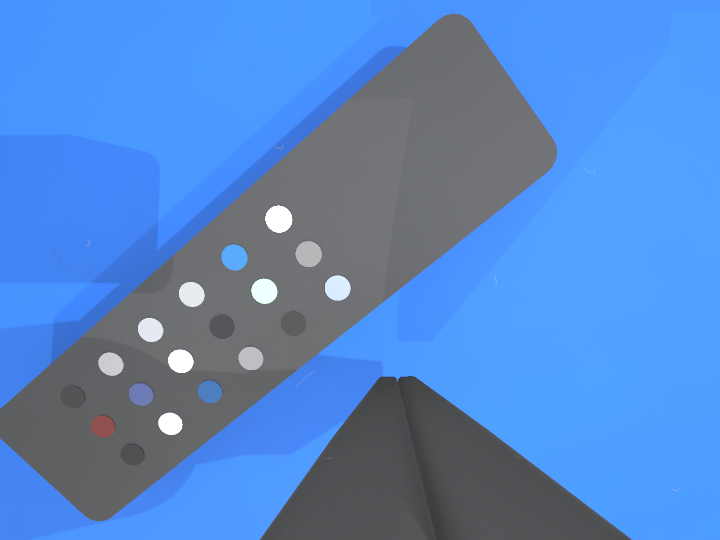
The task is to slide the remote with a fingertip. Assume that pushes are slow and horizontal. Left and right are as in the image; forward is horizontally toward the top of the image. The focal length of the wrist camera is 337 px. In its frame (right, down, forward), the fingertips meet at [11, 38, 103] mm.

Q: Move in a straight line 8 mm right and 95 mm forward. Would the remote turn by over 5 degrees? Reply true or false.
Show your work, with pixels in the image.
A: The push goes from [397, 393] to [435, 56].
In the image, it goes mostly up.
The center of mass is at [263, 292]. Projected to the push's height, it's at [260, 295].
The push's line passes right of the center of mass.
Pushing up, right of the center of mass, turns it counterclockwise.
Answer: true

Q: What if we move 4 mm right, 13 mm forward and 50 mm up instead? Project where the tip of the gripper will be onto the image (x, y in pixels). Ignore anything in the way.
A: [458, 487]

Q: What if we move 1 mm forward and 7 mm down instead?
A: [395, 379]

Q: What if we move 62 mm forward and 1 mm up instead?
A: [401, 183]

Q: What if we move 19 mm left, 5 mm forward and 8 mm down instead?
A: [338, 365]
